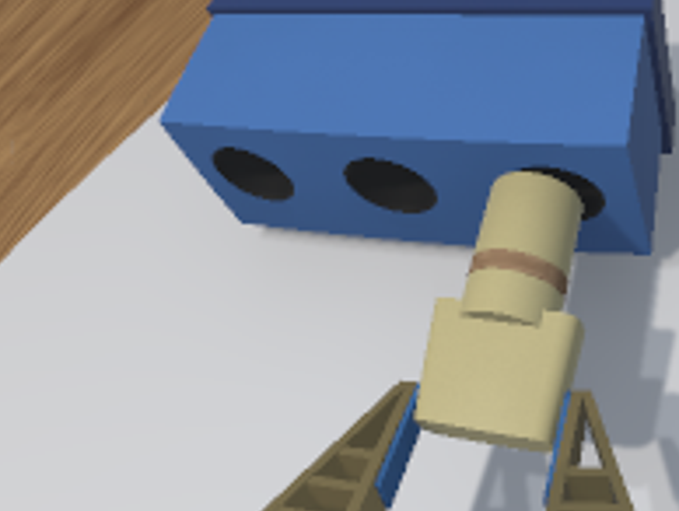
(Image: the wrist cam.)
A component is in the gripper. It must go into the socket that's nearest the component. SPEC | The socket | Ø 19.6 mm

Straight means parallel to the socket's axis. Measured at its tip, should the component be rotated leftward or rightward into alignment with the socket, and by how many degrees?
Leftward, 3°
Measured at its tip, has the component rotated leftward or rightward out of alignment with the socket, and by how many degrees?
Rightward, 3°
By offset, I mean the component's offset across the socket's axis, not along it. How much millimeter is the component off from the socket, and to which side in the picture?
2.8 mm to the left
